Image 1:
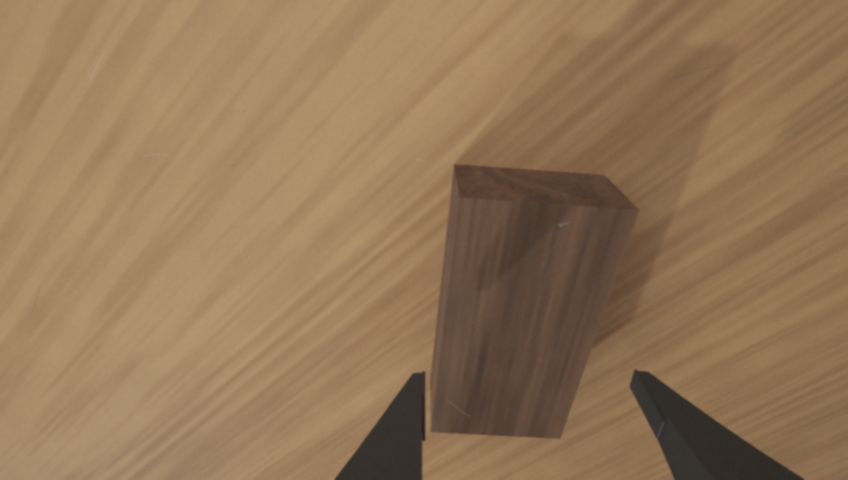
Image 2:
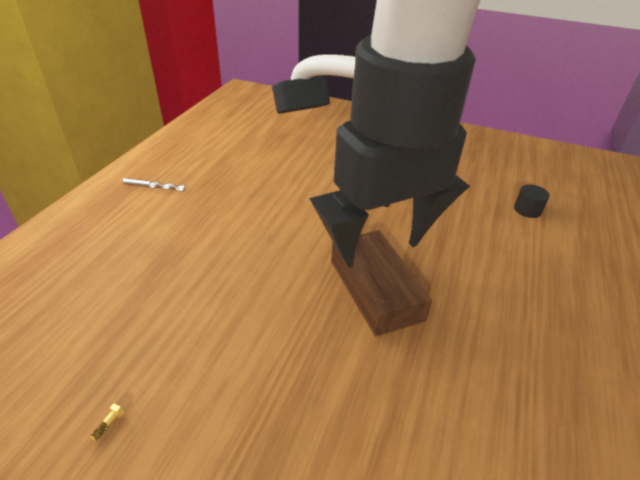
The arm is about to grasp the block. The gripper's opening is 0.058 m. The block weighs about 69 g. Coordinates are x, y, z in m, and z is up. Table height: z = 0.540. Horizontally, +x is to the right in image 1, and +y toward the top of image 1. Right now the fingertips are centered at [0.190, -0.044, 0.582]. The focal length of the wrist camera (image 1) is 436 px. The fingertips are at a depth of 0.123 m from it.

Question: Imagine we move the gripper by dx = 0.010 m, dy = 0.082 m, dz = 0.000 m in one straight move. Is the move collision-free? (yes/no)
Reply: yes

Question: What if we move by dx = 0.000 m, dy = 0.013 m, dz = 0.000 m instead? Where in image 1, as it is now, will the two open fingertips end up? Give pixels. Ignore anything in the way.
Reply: [425, 344] and [642, 342]

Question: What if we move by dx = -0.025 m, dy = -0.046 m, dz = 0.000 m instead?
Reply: [350, 477] and [524, 476]

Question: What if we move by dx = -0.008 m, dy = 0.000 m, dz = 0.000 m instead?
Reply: [396, 379] and [602, 377]

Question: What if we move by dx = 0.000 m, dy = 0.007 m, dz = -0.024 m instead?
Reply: [425, 306] and [605, 304]

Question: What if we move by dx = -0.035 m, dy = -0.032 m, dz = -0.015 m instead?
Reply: [325, 411] and [492, 410]

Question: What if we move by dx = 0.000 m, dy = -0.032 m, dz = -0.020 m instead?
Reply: [425, 401] and [587, 400]
